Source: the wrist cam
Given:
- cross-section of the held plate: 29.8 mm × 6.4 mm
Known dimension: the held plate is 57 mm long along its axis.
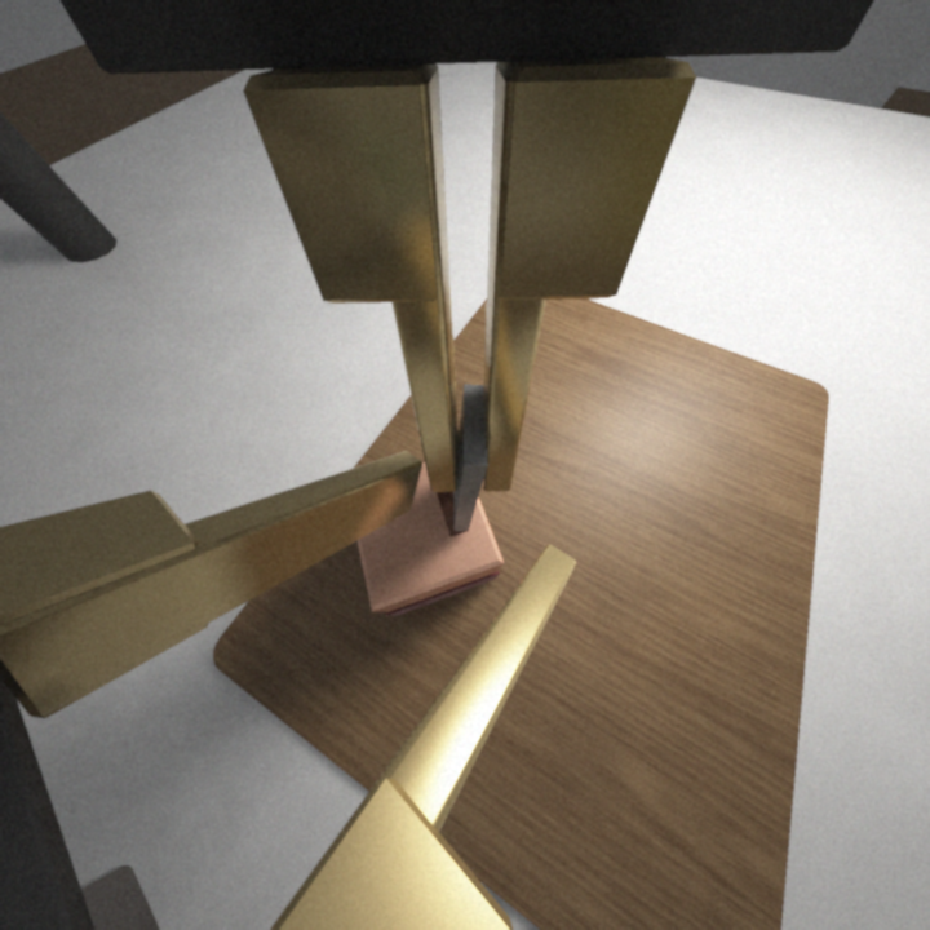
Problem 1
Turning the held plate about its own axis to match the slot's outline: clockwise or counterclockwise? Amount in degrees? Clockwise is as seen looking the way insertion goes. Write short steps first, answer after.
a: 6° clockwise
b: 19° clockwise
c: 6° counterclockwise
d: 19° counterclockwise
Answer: Across its bottom, its midline runs from (454,498) to (468,498)
Matched to the slot, that would run from (454,500) to (467,496)
So it's rolled about 19° clockwise
So: d
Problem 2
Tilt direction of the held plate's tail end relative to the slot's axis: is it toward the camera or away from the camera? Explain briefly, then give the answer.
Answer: If it were straight, the held plate would be seen about 19° from end-on
It's seen about 24° from end-on
Its tail end leans 24 - 19 = 5° away from the camera, so its bottom points toward the camera
So: away
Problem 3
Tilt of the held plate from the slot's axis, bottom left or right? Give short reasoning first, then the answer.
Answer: Bottom at (461,498)
50 mm back along its center line: (472,435)
If it were straight, that would be at (460,445)
The difference has a component of 12.4 px right
At about 3.2 px/mm, that's 12.4 / 3.2 = 3.9 mm
Its tail end leans asin(3.9 / 50) = 4° that way, so its bottom points left
So: left
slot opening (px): (448,501)
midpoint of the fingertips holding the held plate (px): (470,465)
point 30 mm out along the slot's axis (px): (444,475)
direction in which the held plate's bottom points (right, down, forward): [-0.08, 0.49, 0.87]
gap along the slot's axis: 1.5 mm
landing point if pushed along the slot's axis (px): (461,499)
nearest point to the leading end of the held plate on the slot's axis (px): (447,500)
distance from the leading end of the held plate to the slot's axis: 6.1 mm
